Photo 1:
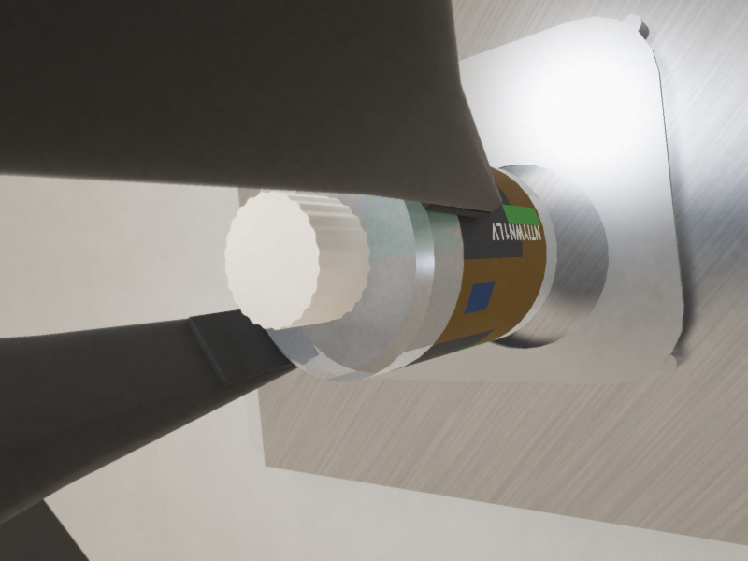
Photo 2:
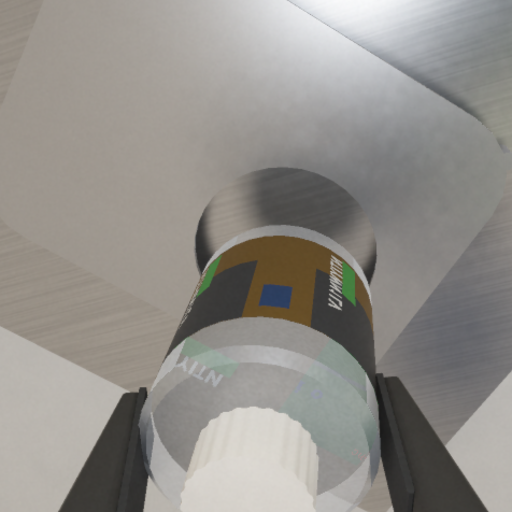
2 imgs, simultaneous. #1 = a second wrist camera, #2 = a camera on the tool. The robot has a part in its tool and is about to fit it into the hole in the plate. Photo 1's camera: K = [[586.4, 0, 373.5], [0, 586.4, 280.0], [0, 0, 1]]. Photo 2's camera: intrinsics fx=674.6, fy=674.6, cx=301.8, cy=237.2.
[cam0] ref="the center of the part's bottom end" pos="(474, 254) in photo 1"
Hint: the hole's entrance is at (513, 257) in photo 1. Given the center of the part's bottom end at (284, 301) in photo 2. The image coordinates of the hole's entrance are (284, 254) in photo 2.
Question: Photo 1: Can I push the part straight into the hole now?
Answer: Yes. It's lined up and straight, so push it straight in.
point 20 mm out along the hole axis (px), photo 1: (481, 259)
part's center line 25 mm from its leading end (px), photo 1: (419, 256)
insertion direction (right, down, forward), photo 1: [0.61, -0.05, 0.79]
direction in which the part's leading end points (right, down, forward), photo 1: [0.61, -0.05, 0.79]
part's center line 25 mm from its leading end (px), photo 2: (274, 357)
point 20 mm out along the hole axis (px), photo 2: (277, 287)
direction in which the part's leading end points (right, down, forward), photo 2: [0.06, -0.40, 0.92]
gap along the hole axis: 27 mm
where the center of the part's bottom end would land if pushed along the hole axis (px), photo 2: (293, 255)
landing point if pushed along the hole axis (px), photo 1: (520, 252)
